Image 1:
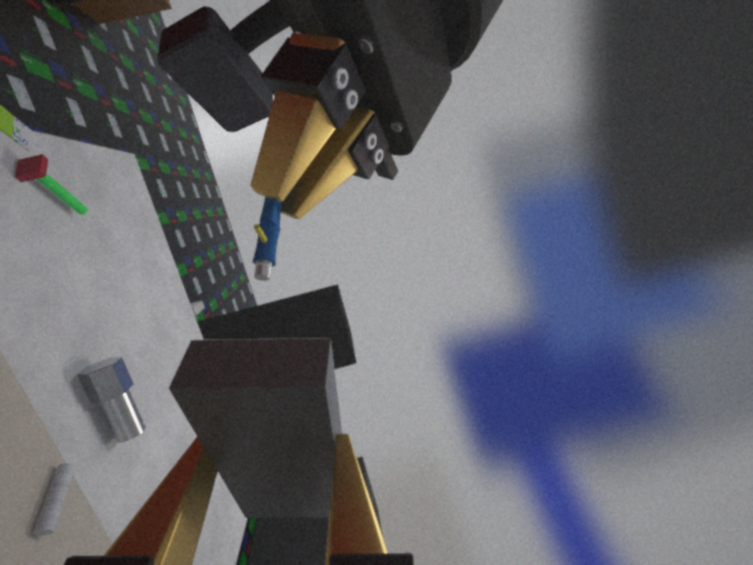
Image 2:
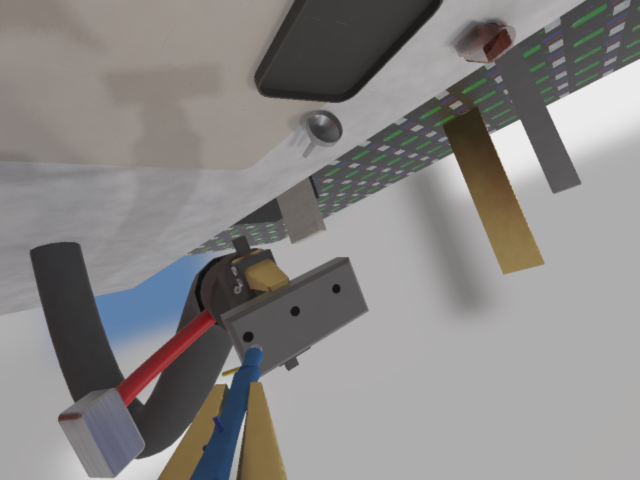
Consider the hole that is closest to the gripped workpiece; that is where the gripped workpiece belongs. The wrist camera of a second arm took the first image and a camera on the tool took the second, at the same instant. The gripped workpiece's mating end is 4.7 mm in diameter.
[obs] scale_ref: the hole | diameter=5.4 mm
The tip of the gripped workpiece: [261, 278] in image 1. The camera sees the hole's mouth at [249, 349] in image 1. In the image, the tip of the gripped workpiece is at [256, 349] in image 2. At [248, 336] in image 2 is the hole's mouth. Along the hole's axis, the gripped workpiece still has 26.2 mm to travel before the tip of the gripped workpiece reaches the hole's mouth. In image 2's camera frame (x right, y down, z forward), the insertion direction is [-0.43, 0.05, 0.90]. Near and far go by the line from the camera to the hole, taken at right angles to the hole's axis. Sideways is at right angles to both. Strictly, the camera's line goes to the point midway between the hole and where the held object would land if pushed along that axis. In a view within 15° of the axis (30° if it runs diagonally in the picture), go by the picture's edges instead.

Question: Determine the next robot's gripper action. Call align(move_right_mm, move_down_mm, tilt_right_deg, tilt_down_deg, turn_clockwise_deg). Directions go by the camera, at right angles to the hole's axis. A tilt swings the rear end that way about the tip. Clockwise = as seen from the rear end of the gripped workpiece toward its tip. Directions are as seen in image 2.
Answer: align(2.9, 1.0, 25, -13, 0)
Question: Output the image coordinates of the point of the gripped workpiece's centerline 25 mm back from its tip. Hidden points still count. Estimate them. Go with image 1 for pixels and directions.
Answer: [272, 207]
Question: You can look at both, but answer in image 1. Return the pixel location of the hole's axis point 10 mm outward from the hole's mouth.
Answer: [258, 321]
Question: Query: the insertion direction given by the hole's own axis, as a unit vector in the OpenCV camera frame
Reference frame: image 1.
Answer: [0.01, 0.64, -0.76]
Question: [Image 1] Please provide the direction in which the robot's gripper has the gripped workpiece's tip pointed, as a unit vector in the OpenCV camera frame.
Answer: [-0.03, 0.93, -0.37]
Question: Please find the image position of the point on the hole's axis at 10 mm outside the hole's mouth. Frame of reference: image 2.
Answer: [253, 341]
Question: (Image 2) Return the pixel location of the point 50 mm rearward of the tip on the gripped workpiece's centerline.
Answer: [221, 446]
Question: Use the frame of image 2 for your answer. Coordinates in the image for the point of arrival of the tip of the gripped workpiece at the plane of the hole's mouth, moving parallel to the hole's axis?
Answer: [242, 335]
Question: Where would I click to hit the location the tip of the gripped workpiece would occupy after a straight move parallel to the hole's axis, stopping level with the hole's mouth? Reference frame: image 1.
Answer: [239, 343]
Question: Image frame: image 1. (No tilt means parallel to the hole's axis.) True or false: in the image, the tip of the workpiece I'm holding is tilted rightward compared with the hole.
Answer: True
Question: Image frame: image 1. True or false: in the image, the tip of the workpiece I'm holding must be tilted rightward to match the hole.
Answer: False
